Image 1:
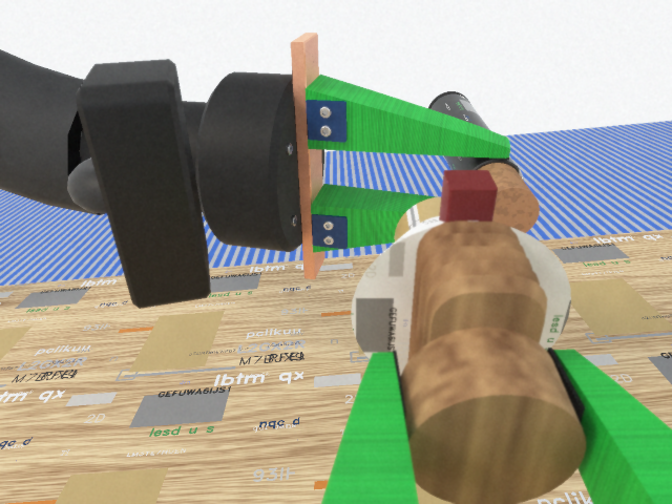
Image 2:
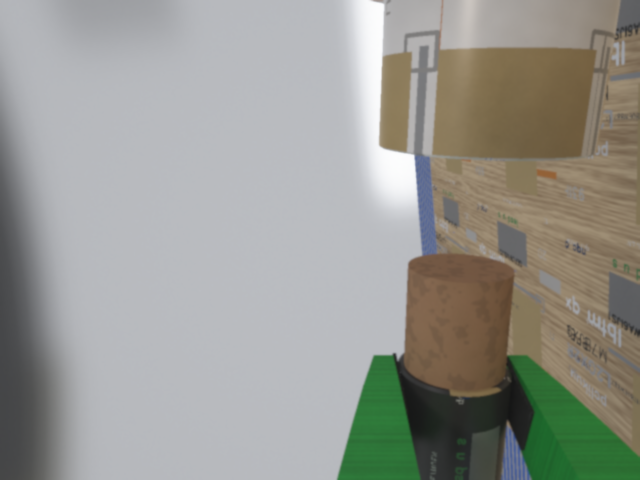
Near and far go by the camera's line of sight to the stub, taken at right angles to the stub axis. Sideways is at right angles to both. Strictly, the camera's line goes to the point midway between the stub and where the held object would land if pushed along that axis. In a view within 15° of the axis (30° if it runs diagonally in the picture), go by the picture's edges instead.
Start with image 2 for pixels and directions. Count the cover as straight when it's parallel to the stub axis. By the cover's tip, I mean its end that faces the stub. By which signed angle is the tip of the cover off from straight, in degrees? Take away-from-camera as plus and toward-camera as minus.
+2.3°
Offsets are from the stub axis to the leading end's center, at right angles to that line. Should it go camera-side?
No.
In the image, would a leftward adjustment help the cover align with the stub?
Yes
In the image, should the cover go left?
Yes
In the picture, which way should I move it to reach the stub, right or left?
left
